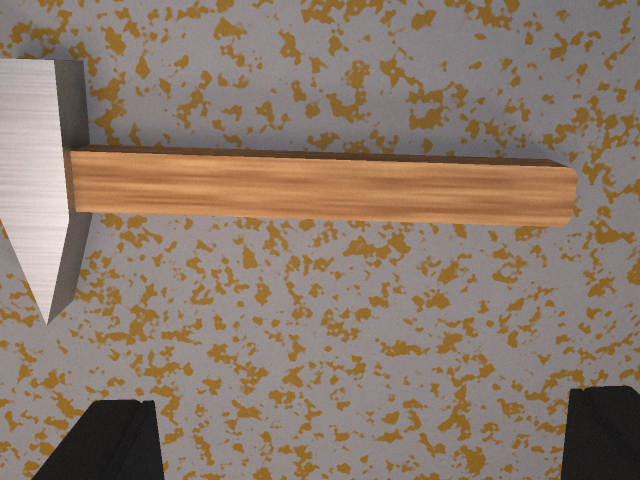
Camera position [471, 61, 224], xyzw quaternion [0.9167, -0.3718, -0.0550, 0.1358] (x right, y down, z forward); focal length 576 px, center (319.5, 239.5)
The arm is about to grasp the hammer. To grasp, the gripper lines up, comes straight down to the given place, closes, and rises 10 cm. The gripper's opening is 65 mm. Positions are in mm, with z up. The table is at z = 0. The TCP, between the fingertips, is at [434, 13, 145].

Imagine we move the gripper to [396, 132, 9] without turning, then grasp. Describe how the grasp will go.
It's held firmly, and lifts cleanly.

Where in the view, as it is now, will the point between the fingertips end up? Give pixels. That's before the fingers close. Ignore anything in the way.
[31, 69]
